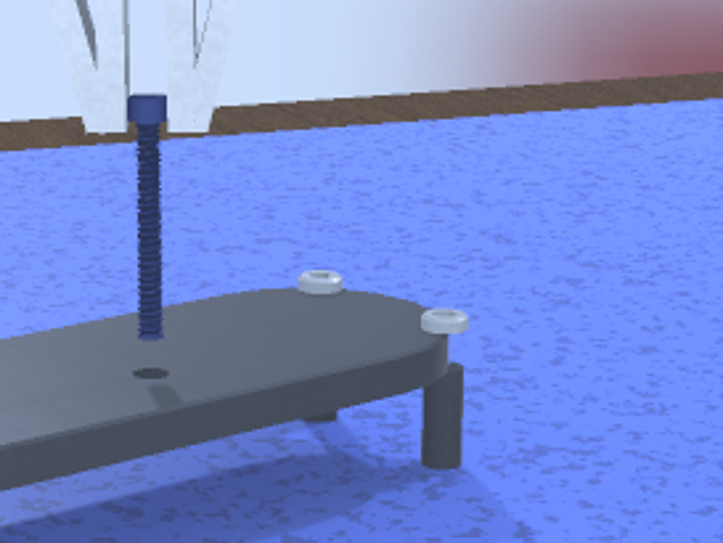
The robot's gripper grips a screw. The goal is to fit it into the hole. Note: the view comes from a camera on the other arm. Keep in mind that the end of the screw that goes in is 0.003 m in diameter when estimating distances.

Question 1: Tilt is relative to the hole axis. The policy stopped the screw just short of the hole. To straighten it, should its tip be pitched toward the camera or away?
Its tip should be pitched away from the camera.
